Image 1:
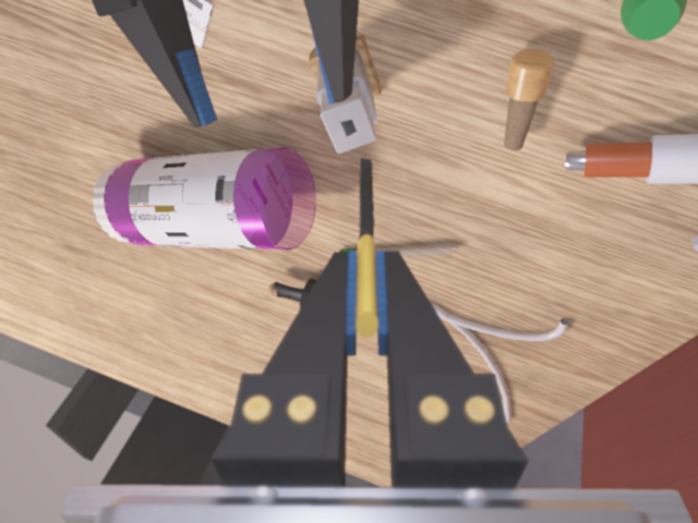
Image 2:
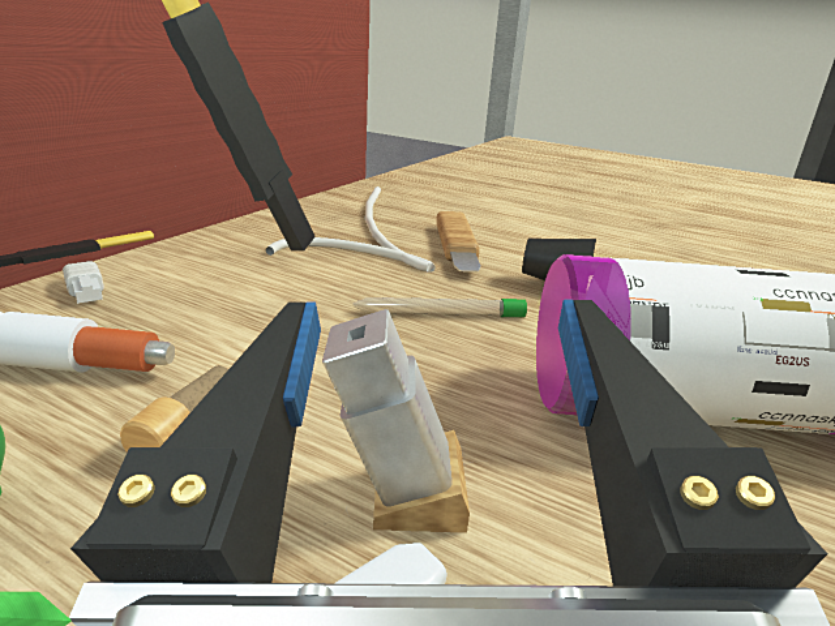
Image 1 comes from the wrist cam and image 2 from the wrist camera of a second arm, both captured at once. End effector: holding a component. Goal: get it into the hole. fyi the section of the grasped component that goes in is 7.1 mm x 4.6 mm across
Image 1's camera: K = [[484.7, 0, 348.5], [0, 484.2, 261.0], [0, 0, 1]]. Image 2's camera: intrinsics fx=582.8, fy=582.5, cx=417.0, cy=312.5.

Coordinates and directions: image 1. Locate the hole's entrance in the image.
(349, 127)
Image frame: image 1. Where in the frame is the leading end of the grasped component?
(365, 165)
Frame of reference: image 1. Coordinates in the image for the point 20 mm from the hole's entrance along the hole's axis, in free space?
(350, 151)
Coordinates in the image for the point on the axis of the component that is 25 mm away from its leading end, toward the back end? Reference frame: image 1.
(366, 194)
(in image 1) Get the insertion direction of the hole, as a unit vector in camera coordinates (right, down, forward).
[-0.04, -0.68, 0.73]
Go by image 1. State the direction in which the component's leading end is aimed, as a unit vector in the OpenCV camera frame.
[0.03, -0.57, 0.82]
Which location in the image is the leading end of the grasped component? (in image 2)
(303, 244)
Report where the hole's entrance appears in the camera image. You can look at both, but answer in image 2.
(356, 333)
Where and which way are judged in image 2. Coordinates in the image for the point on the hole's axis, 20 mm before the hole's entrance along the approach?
(329, 272)
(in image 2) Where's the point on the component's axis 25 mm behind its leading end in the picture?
(260, 160)
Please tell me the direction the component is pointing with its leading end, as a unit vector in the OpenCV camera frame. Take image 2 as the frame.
[0.31, 0.77, 0.56]
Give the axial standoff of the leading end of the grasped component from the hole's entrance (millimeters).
28
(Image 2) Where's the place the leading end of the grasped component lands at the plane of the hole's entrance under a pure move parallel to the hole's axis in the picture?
(342, 332)
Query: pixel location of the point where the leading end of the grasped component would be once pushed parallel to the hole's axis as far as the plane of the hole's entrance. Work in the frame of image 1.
(361, 131)
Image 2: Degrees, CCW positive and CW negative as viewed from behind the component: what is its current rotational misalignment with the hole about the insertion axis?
-23°
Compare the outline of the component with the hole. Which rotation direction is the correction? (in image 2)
Counterclockwise
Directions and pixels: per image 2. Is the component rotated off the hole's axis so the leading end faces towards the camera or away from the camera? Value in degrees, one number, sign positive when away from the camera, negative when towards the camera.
+9
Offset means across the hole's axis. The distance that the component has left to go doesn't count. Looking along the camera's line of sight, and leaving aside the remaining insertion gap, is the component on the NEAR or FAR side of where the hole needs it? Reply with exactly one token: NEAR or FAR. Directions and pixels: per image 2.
FAR
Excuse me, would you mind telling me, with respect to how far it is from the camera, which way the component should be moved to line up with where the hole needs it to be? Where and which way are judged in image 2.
Nearer the camera
